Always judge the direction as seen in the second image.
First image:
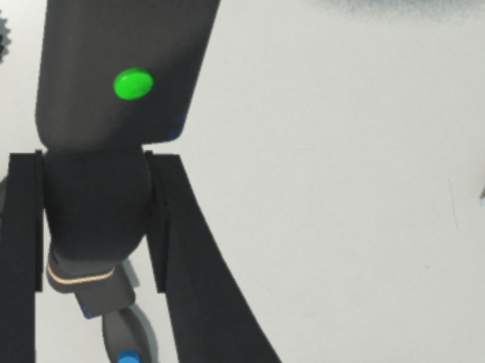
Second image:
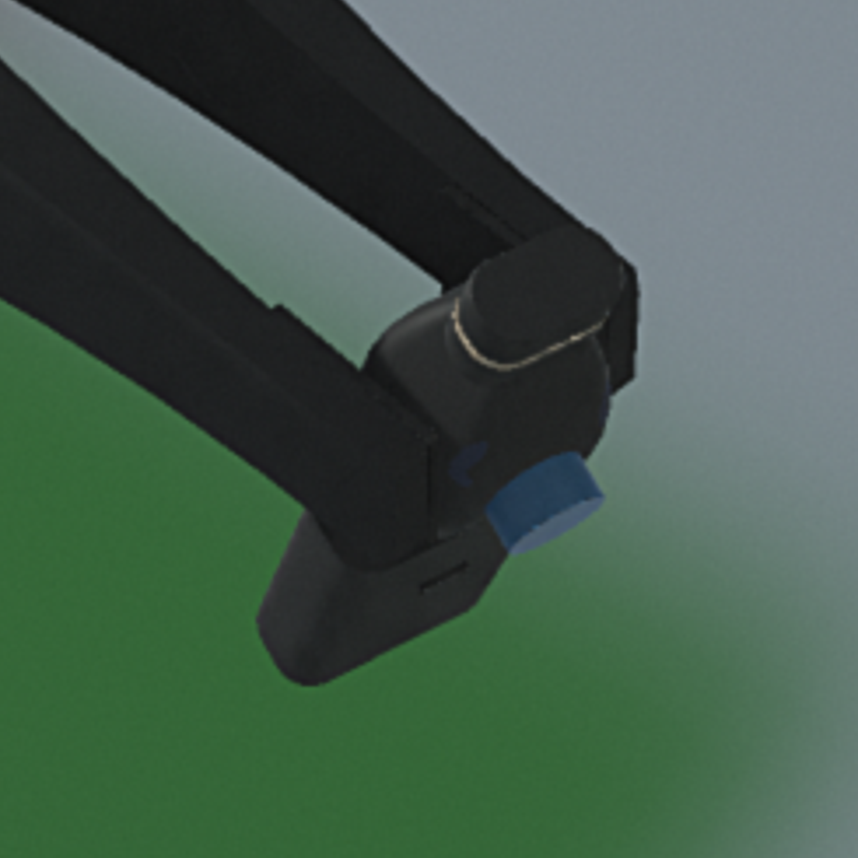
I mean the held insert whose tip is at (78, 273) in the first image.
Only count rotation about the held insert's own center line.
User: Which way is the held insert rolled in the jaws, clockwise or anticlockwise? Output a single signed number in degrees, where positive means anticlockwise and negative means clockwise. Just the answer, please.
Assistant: -11
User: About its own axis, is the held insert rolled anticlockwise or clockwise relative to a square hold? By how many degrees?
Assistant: 11° clockwise
